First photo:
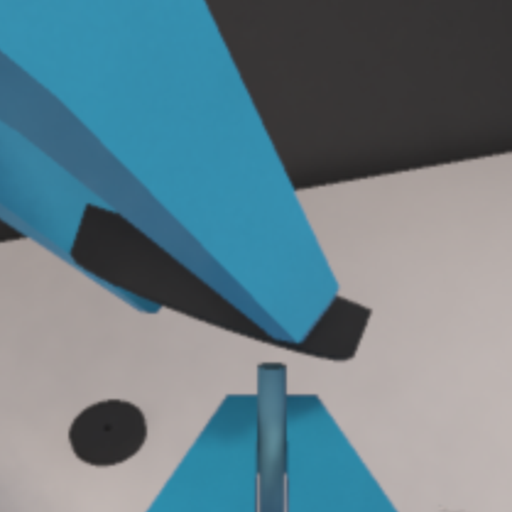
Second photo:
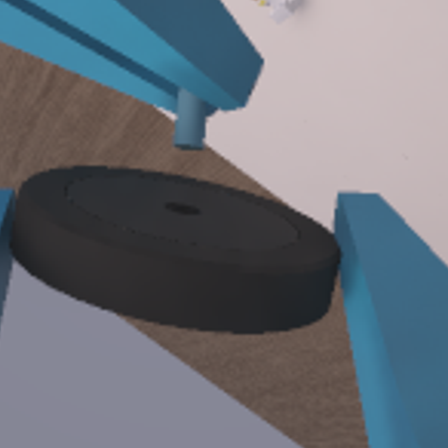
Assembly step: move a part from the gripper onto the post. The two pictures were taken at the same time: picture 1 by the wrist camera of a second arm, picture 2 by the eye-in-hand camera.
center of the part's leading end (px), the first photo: (214, 307)
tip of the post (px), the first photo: (271, 365)
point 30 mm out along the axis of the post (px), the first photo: (271, 199)
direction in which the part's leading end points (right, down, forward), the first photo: [-0.35, 0.93, 0.10]
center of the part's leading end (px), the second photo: (182, 208)
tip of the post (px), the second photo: (188, 147)
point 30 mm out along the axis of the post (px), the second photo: (169, 326)
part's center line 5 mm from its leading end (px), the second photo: (176, 239)
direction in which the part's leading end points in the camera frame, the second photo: [0.19, -0.97, -0.12]
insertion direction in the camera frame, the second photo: [0.10, -0.97, 0.24]
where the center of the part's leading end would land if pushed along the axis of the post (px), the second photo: (190, 134)
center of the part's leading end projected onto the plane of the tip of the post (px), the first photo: (215, 374)
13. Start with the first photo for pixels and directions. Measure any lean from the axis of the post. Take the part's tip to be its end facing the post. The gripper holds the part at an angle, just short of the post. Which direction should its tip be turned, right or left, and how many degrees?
Right, 21 degrees
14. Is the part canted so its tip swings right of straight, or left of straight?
Left
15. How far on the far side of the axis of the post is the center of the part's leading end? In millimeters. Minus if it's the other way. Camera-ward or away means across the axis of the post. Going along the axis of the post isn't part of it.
-5.1
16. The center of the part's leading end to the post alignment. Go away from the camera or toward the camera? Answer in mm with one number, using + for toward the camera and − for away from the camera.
-5.1
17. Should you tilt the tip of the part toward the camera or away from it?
away
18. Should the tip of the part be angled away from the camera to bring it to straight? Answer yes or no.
yes
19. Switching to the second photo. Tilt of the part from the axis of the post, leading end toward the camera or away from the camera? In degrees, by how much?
toward, 21°
